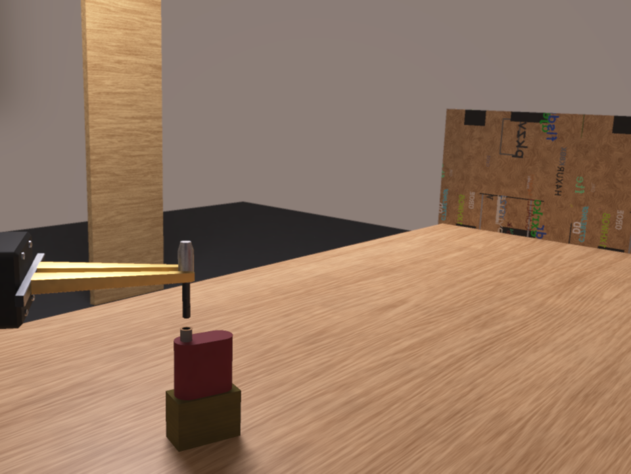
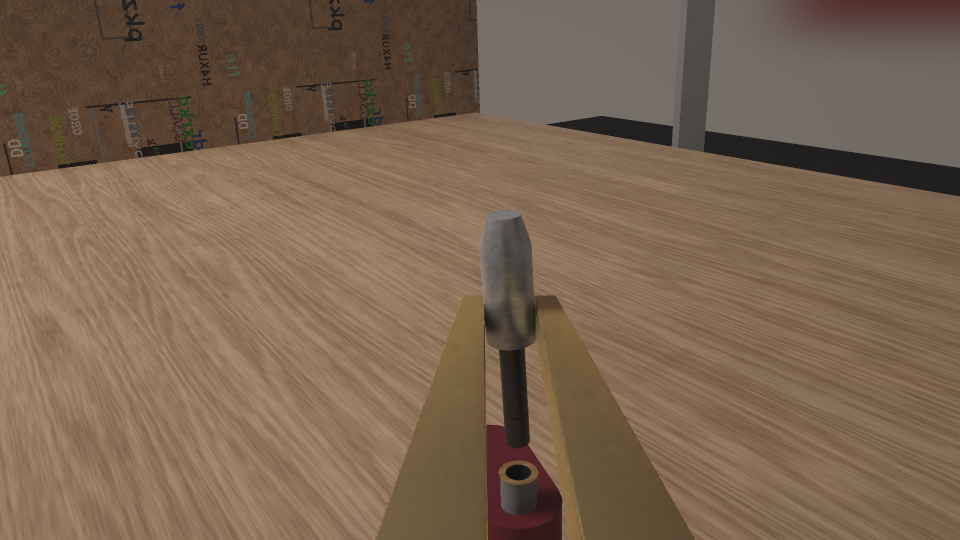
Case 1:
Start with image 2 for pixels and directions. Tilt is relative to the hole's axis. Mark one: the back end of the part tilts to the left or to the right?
left
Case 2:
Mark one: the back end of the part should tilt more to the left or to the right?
right
